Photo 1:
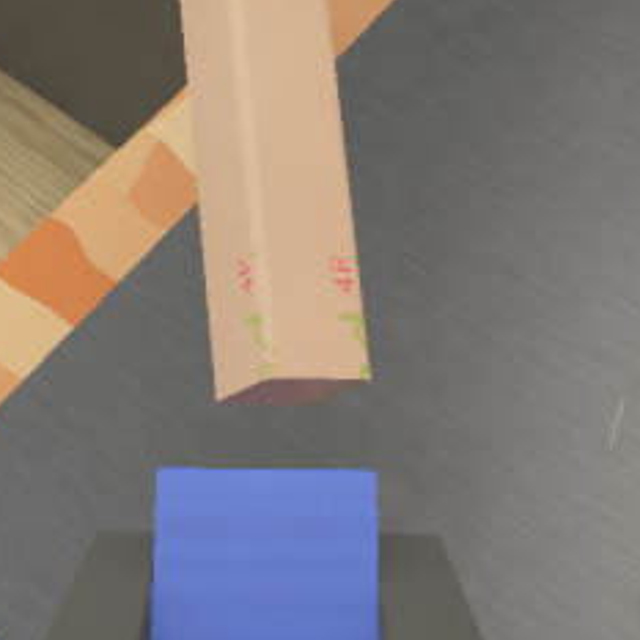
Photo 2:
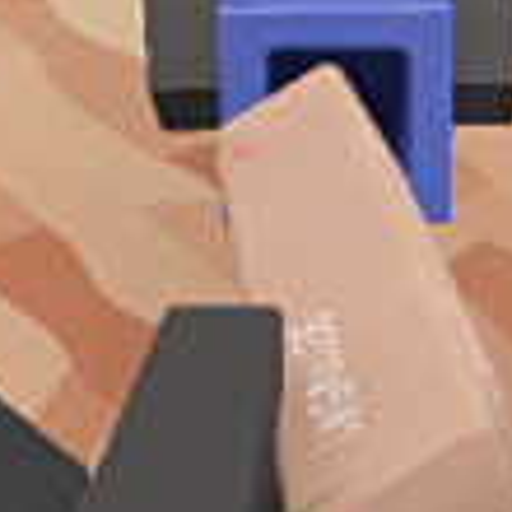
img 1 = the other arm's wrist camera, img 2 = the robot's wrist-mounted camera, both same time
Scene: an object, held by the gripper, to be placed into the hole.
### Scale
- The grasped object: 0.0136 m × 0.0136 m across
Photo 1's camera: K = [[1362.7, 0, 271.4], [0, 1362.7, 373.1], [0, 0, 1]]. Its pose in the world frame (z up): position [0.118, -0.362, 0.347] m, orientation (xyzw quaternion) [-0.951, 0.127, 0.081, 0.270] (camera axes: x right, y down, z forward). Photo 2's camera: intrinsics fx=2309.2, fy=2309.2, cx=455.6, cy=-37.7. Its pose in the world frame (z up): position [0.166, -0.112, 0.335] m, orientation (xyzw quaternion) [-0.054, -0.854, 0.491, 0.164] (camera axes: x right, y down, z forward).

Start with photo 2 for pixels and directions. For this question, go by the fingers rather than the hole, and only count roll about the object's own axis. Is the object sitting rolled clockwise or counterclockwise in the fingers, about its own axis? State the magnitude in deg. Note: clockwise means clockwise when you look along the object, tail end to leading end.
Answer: Counterclockwise, 29.7°

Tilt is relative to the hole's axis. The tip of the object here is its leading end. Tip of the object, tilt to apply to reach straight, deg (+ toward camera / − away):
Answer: 4.0°

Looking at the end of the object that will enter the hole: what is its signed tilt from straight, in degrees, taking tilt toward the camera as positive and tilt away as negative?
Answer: -4.0°

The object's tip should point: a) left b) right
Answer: b

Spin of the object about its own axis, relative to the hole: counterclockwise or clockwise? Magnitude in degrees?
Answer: Counterclockwise, 29.3°

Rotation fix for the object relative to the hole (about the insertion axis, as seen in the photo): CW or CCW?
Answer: CW

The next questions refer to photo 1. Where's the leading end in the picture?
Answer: [292, 391]

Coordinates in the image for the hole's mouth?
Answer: [267, 489]

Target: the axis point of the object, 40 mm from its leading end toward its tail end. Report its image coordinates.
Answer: [259, 61]

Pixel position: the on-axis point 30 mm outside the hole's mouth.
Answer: [270, 234]

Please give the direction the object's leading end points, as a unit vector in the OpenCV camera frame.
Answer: [0.10, 0.97, -0.21]

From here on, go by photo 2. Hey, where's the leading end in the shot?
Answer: [307, 157]

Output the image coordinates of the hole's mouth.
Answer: [336, 118]

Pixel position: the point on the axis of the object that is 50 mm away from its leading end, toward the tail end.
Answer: [369, 342]

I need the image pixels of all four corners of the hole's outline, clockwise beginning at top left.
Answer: [263, 51], [407, 49], [408, 184], [267, 187]

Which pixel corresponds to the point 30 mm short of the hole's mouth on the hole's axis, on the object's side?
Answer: [335, 229]

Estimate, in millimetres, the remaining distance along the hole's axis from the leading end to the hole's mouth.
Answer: 11.1 mm

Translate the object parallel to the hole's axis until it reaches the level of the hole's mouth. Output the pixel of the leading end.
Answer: [309, 120]

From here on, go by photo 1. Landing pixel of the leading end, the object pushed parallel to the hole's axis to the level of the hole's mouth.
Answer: [292, 489]

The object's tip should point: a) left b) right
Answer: a

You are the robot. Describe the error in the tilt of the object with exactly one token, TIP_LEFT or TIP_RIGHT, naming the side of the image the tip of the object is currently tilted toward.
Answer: TIP_RIGHT

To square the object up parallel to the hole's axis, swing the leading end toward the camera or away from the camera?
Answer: Toward

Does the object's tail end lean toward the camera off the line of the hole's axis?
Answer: Yes
